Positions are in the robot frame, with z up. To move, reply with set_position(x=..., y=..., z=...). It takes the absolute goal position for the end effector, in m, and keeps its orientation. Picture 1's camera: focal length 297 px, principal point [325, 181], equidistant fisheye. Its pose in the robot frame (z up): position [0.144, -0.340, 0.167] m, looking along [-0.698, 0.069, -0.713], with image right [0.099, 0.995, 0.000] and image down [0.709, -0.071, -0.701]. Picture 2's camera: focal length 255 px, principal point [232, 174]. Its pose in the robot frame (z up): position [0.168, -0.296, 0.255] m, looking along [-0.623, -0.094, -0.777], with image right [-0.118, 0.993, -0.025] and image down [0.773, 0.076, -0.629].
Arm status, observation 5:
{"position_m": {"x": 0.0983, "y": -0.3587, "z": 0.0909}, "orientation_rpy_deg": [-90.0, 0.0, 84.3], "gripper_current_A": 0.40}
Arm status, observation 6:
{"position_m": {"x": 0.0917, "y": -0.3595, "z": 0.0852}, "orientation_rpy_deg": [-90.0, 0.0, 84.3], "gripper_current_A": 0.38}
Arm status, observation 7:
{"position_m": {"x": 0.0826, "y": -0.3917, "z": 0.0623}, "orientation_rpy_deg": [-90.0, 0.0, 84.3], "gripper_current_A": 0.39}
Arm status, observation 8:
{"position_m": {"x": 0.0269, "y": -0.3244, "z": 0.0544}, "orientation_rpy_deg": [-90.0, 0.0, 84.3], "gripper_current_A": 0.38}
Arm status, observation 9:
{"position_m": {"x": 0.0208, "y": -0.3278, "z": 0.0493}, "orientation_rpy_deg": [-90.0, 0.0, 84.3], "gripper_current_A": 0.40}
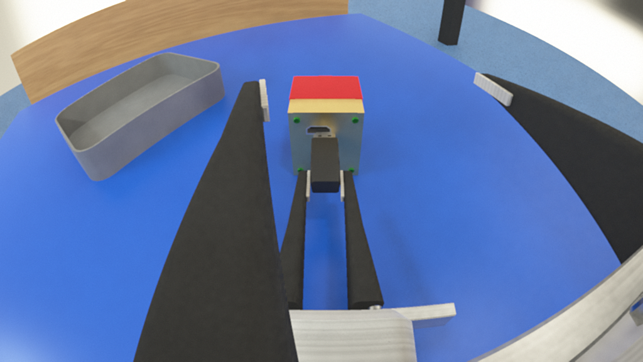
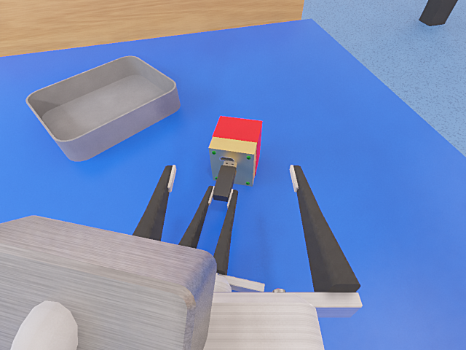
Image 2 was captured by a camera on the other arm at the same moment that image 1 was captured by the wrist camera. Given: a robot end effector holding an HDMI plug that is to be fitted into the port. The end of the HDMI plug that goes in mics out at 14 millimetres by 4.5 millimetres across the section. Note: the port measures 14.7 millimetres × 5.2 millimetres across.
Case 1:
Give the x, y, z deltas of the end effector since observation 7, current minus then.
{"x": -0.0618, "y": 0.0639, "z": -0.0130}
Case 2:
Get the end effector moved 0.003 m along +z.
set_position(x=0.0208, y=-0.3278, z=0.0523)
